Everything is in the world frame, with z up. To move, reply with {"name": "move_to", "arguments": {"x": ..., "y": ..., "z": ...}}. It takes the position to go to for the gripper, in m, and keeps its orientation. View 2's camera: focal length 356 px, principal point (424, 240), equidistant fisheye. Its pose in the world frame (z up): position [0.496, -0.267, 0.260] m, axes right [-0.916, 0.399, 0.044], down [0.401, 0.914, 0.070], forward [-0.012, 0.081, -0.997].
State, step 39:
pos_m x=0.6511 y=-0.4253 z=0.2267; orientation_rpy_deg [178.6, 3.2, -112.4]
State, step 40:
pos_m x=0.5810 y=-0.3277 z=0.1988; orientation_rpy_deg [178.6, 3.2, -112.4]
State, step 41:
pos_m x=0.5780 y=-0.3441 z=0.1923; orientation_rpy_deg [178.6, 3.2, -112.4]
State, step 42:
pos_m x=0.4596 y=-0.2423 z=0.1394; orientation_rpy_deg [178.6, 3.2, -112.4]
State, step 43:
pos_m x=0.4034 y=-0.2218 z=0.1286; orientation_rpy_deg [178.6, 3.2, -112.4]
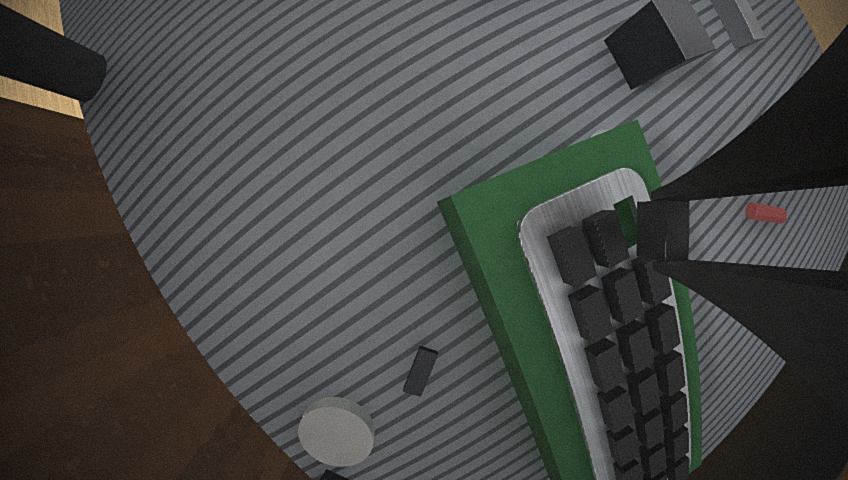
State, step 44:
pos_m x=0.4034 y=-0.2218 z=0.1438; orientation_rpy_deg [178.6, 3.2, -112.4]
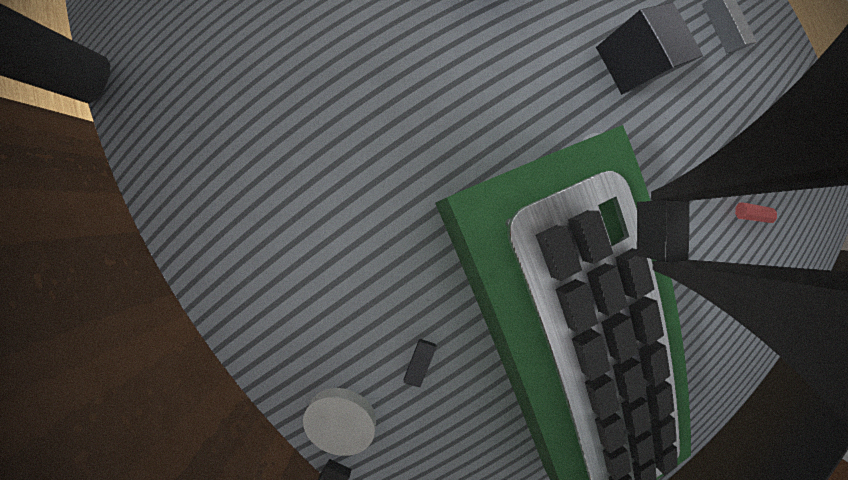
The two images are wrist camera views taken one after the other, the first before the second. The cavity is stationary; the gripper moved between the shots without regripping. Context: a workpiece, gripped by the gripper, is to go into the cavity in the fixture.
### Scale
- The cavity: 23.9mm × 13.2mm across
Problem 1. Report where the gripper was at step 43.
x=0.4034 y=-0.2218 z=0.1286
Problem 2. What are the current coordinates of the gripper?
x=0.4034 y=-0.2218 z=0.1438
